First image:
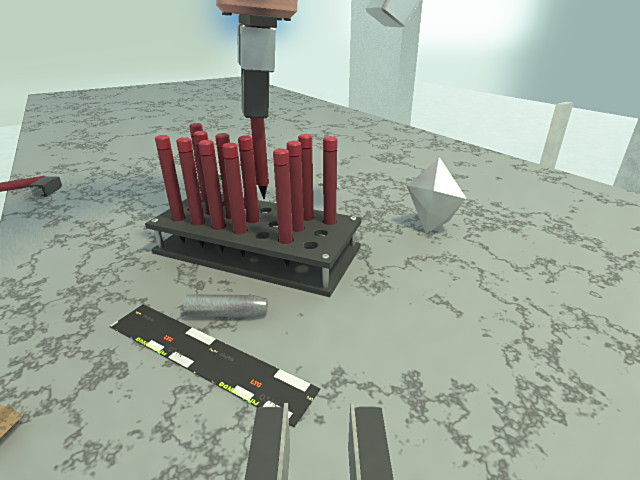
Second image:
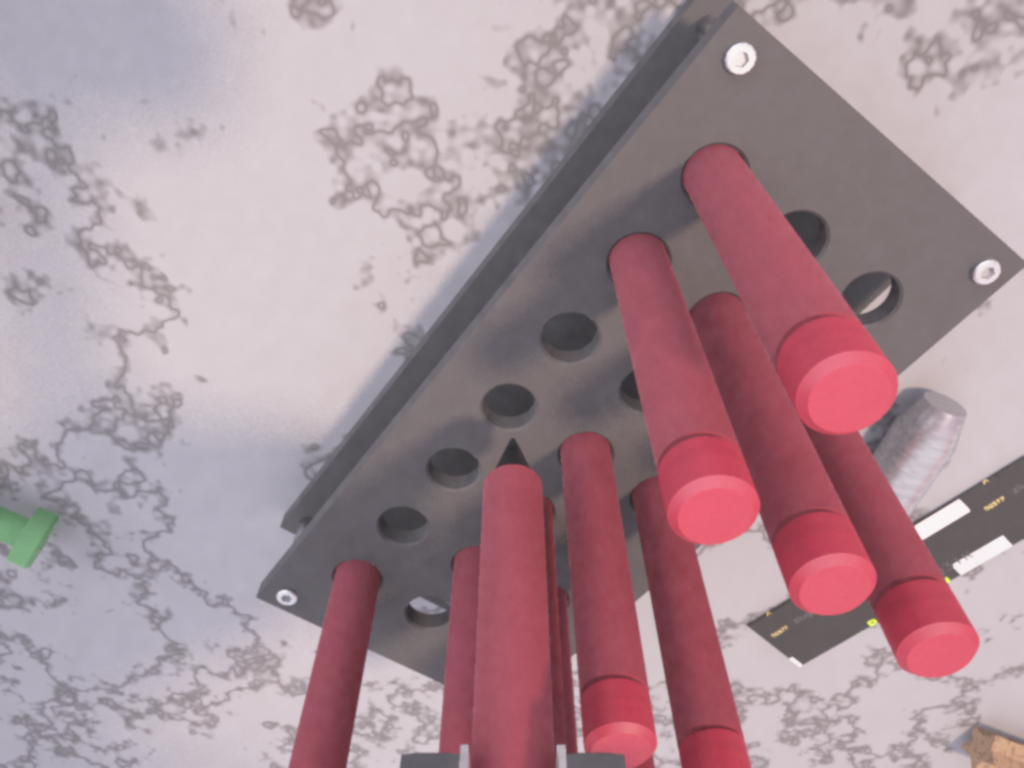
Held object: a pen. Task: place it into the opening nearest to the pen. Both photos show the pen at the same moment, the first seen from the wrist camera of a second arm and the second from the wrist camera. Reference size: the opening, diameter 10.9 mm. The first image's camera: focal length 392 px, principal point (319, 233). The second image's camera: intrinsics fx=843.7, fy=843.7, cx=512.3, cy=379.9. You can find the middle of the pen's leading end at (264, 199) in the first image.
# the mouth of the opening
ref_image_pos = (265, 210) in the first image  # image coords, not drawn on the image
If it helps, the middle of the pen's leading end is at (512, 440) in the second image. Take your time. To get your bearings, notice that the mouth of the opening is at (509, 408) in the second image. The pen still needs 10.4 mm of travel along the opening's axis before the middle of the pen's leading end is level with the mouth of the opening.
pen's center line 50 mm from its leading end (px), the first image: (259, 140)
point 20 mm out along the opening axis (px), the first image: (263, 188)
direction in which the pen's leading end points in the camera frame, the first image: [0.01, 0.87, 0.49]
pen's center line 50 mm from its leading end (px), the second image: (512, 652)
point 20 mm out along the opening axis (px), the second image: (509, 470)
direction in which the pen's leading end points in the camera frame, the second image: [0.00, -0.54, 0.84]
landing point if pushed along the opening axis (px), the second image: (512, 409)
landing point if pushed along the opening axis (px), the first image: (265, 210)
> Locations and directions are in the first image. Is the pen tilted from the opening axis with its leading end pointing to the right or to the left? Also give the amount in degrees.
0°
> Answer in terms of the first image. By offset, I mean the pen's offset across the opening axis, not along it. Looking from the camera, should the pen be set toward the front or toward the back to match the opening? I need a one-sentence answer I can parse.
It should be set toward the back.
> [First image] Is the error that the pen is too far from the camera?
No
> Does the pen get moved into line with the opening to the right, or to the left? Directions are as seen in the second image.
left
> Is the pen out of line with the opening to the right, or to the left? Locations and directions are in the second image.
right
